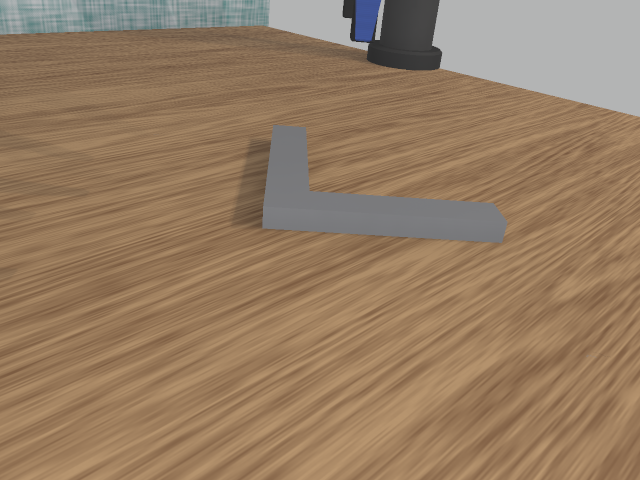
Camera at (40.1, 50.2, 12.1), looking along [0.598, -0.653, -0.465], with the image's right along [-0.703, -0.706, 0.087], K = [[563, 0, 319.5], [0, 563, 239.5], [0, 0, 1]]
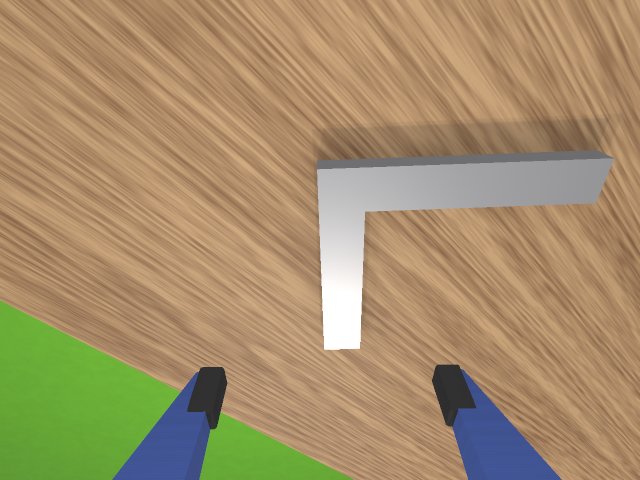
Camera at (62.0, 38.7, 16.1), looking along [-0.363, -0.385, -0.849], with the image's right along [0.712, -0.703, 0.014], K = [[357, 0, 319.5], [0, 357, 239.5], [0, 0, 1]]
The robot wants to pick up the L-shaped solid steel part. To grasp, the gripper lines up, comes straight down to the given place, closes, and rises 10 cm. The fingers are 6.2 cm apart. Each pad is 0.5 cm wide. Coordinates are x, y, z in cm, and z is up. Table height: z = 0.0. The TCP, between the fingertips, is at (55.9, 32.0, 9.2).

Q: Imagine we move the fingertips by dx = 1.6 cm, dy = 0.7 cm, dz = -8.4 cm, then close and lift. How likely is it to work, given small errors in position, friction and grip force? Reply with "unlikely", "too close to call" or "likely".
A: unlikely

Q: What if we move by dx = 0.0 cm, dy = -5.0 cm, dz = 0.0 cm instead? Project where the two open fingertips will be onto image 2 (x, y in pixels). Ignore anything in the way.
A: (339, 439) and (514, 436)

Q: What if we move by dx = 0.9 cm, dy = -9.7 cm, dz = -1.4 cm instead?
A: (427, 441) and (572, 439)

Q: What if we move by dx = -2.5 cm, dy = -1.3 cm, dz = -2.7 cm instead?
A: (226, 361) and (380, 359)

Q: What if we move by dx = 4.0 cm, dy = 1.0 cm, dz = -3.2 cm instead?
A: (299, 220) and (490, 219)

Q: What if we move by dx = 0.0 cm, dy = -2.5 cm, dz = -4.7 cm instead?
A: (295, 310) and (436, 309)
